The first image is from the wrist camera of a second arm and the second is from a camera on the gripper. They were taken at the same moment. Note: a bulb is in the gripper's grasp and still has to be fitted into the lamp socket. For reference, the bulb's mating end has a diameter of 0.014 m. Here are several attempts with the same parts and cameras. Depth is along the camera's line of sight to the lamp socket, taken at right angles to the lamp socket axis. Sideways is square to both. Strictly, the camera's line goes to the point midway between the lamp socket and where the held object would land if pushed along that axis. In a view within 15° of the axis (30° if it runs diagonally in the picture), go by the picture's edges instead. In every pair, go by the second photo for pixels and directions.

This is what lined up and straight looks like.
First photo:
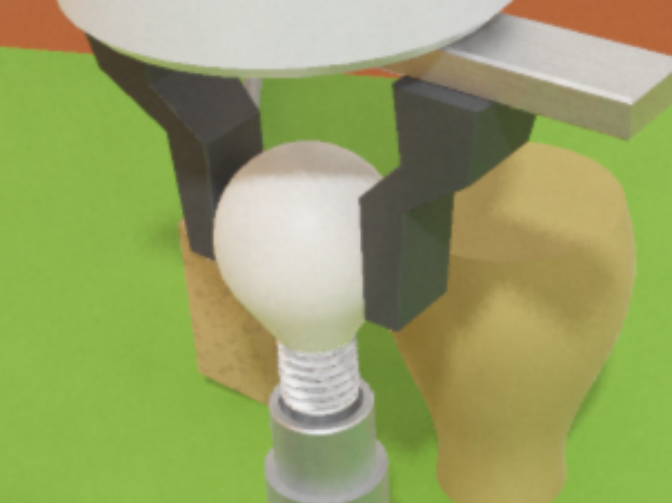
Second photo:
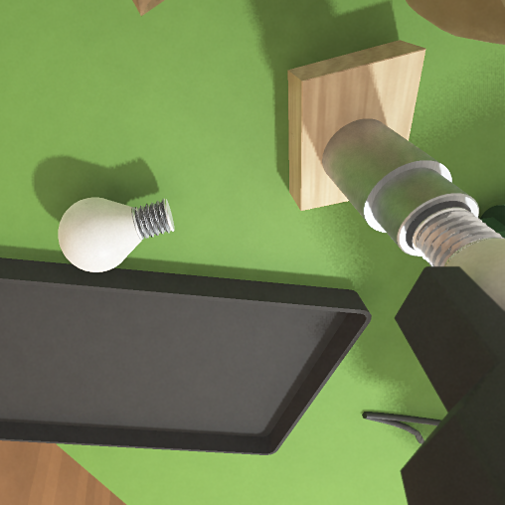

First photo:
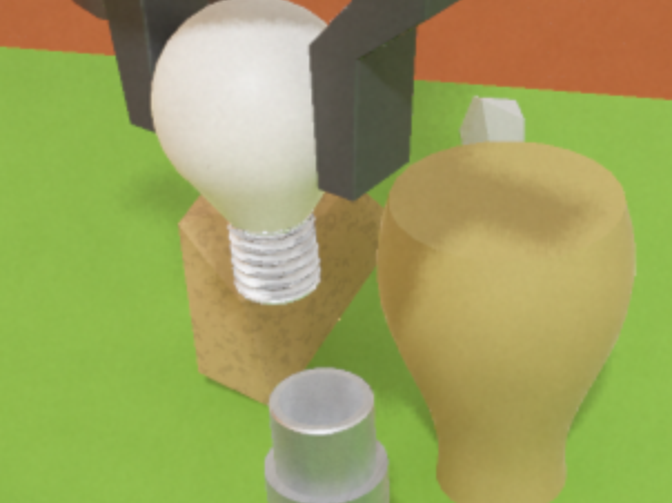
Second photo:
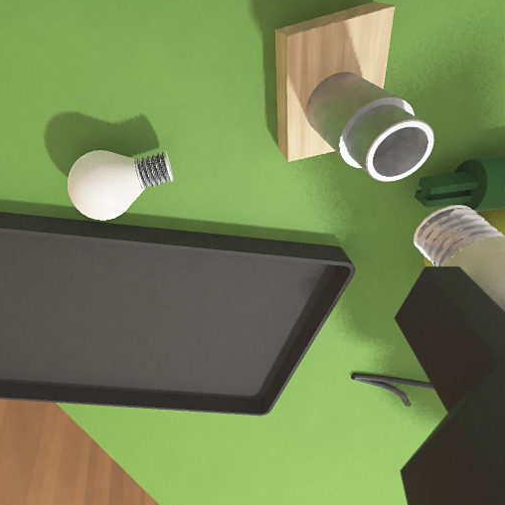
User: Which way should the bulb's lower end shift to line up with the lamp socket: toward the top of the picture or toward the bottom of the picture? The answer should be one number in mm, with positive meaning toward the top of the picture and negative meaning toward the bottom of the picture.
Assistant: 6.8

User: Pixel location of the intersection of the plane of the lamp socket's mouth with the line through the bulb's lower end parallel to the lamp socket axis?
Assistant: (387, 177)

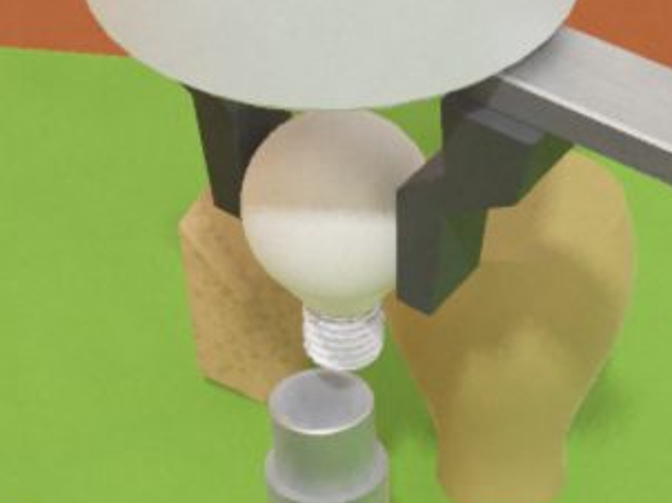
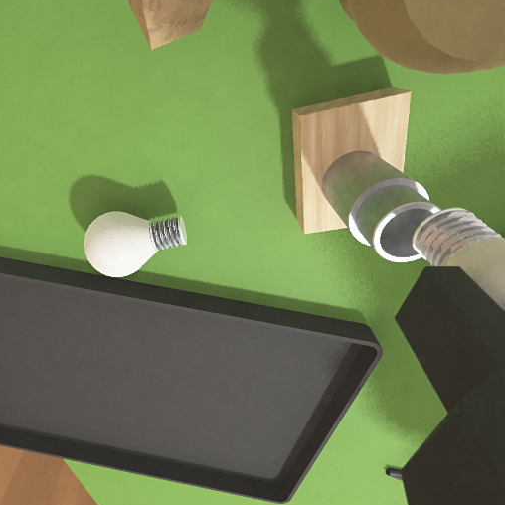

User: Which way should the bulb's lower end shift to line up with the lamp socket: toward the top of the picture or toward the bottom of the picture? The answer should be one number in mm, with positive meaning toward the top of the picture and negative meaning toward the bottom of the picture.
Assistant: -5.4

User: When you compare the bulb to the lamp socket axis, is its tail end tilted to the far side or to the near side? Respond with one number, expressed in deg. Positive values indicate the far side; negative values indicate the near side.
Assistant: 11

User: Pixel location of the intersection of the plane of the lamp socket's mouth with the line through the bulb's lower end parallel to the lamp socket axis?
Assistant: (423, 216)

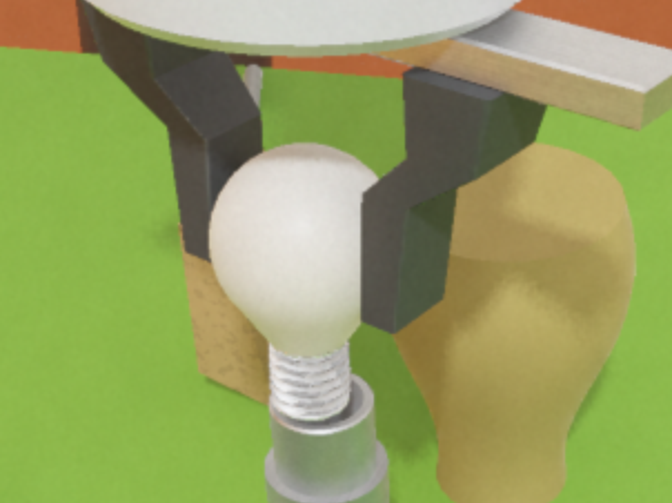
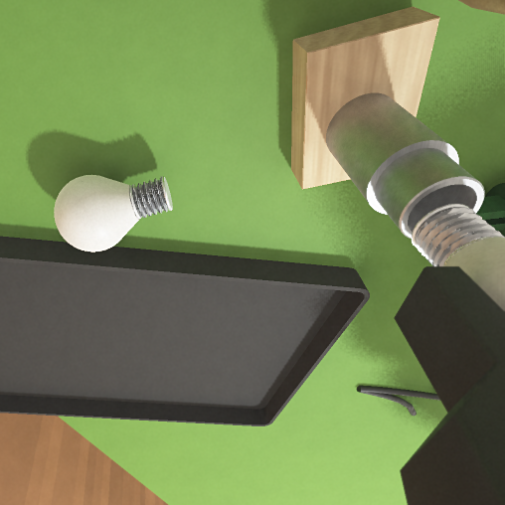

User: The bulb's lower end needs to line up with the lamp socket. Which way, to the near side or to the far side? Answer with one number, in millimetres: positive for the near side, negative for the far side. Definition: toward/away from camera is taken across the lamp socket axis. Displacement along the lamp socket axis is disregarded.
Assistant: 1.9

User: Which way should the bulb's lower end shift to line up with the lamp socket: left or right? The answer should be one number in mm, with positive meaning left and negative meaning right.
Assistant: -2.3

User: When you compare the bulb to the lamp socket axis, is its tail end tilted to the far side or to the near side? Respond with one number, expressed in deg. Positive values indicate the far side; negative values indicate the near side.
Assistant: 0

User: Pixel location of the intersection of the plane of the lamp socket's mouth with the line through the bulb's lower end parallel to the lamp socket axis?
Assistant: (435, 221)
